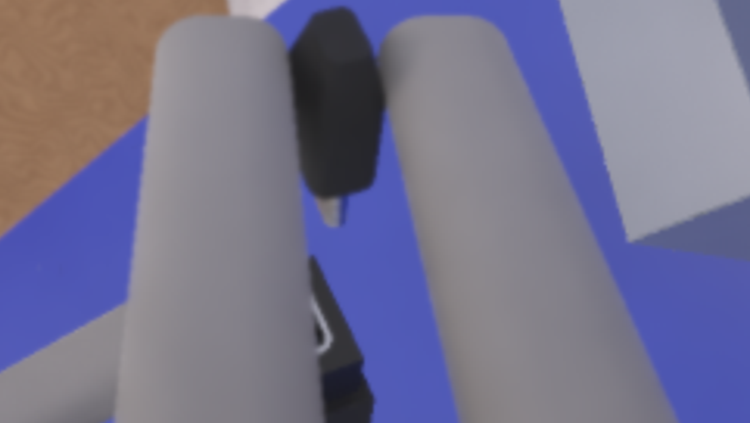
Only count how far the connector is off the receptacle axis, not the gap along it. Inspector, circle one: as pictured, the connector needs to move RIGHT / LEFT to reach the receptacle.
Left

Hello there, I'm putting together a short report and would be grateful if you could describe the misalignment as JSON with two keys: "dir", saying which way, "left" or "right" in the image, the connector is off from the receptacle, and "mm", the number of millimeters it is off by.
{"dir": "right", "mm": 1}

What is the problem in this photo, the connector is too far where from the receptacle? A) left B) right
B

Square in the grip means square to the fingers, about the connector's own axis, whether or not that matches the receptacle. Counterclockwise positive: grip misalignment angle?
+17°

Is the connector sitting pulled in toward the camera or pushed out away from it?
Pulled in toward the camera, 2 mm.

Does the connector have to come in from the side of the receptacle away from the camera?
No
